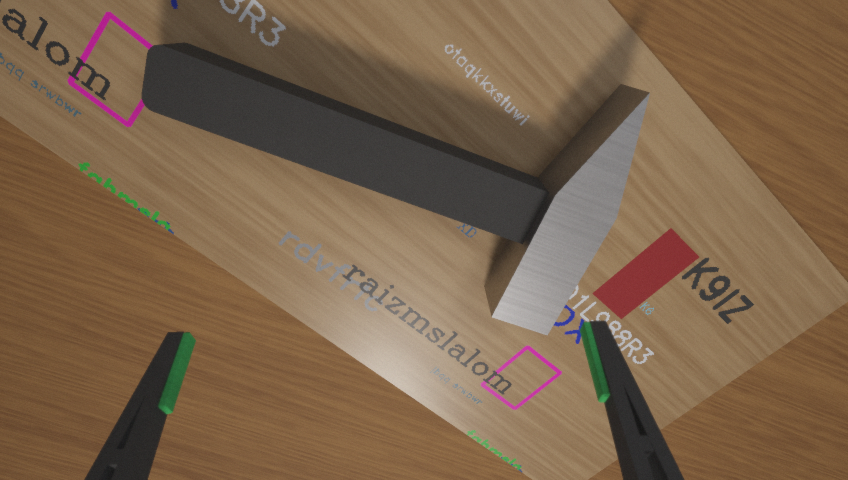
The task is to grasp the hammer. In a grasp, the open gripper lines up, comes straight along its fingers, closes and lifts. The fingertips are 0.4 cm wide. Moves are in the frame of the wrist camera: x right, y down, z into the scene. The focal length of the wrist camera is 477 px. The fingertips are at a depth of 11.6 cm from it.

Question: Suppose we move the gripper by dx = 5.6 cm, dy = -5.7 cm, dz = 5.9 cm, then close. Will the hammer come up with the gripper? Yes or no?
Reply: No

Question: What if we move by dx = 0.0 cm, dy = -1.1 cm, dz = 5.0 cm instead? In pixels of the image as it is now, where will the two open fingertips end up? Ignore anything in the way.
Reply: (263, 274) and (533, 266)

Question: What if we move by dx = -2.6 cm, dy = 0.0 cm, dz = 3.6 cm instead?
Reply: (165, 311) and (460, 303)

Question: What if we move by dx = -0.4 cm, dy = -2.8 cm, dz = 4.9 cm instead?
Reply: (251, 226) and (523, 218)

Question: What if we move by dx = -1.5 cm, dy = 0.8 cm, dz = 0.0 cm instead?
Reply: (132, 367) and (519, 357)
